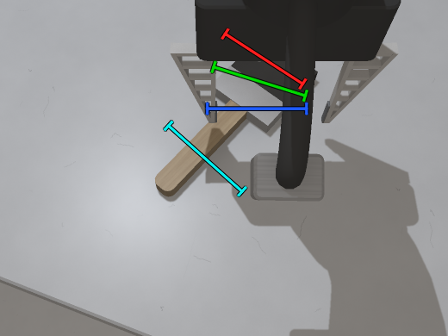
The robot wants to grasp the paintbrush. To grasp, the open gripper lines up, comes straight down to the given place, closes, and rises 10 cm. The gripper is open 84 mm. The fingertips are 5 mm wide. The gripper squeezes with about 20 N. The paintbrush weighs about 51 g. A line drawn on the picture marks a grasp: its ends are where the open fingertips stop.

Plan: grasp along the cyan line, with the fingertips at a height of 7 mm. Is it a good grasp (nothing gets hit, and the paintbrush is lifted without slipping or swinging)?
Yes.
